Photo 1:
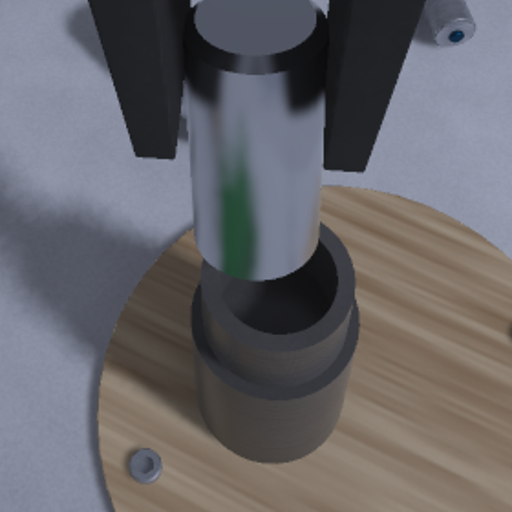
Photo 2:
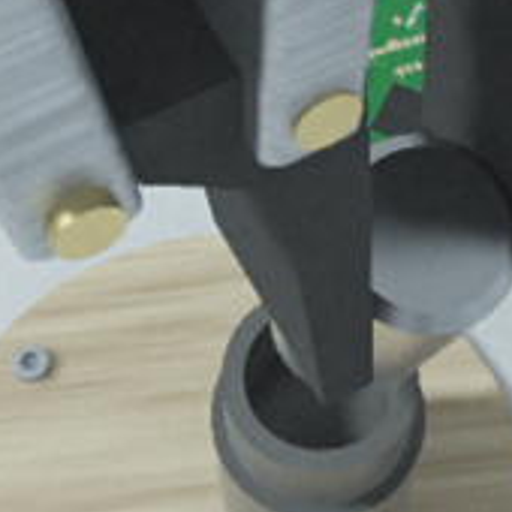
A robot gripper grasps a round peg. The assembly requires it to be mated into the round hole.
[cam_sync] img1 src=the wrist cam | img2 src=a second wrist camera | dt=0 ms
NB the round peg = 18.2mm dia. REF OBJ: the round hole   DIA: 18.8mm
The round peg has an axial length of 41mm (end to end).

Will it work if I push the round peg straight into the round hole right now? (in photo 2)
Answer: Not yet. Tilt the round peg's upper end 9° left and 10° to the far side, pivoting on its bottom. Move the round peg 2.8 mm left and 2.3 mm to the near side. Then push it straight in.
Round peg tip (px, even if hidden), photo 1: (256, 237)
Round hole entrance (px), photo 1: (277, 276)
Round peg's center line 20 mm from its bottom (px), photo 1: (255, 138)
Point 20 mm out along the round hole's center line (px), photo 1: (282, 213)
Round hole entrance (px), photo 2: (320, 375)
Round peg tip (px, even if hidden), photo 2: (348, 319)
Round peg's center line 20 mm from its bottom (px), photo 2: (382, 280)
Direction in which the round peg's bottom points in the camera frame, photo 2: [-0.14, 0.31, 0.94]
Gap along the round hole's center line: 13.0 mm
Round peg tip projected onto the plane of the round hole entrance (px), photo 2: (344, 359)
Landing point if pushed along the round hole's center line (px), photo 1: (254, 277)
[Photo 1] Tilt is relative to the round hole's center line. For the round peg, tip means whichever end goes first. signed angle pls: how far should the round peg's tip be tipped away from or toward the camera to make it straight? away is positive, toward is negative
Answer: +13°
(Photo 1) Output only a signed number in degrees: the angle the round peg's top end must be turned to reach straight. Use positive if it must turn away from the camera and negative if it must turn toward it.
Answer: -13
